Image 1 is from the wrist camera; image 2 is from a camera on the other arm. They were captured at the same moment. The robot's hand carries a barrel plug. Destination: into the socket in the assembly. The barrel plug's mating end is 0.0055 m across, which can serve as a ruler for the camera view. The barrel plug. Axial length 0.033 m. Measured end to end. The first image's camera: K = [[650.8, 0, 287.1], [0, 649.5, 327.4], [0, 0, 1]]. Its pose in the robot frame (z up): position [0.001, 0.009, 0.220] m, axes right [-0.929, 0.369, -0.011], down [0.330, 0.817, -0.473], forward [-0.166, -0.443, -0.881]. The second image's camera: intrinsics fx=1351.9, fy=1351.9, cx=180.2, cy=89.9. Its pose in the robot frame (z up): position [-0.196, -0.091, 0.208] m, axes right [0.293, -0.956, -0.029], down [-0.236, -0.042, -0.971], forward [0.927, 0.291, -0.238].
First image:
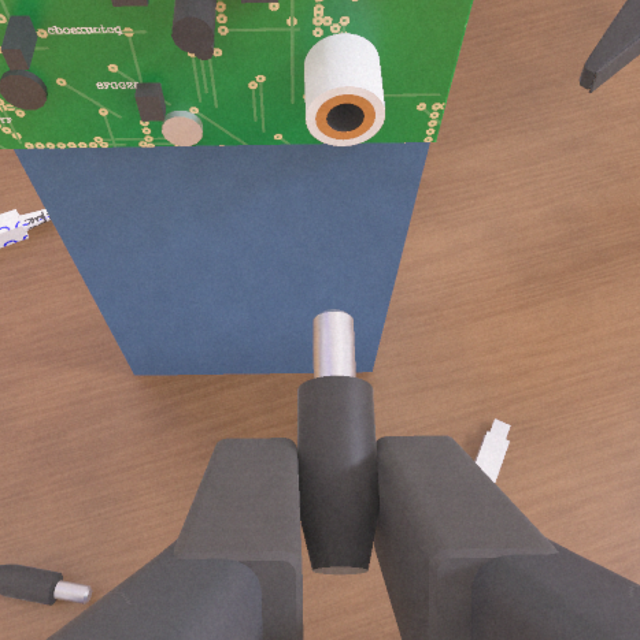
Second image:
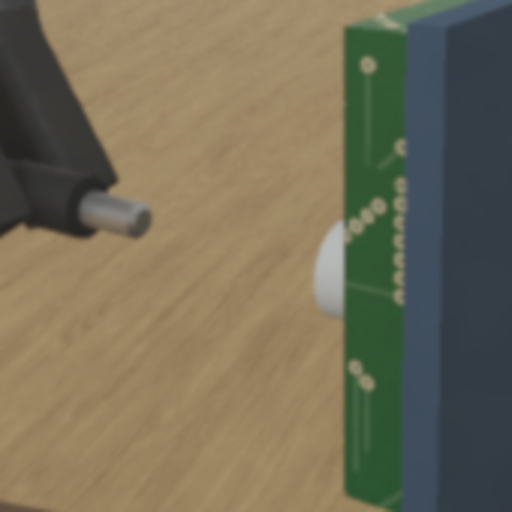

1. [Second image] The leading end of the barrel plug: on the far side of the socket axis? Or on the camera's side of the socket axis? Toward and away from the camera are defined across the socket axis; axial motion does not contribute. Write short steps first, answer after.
The second image: tip at x=143, y=221, socket at x=341, y=268
The first image: tip at x=333, y=316, socket at x=345, y=117
Let g be the gap along the axis, d the offset away from the second image's camera, and s the offset downward in the second image
s ≈ 0.1 mm
In the second image it looks 29.1 mm out along the axis: 0.87 g - 0.49 d = 29.1
In the first image it looks -3.6 mm across the axis (right is positive): -0.95 d + 0.3 s = -3.6
Solving: g = 35.6 mm, d = 3.8 mm
Final answer: far side
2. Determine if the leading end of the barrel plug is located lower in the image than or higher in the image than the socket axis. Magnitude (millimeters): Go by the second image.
lower, 0.1 mm
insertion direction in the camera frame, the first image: [-0.01, -0.88, 0.47]
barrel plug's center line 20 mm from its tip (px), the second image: x=45, y=197
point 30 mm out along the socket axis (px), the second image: x=157, y=224
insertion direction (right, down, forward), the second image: [0.79, 0.12, -0.60]
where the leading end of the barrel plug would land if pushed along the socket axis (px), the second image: x=355, y=272
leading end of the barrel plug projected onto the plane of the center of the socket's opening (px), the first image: x=323, y=125
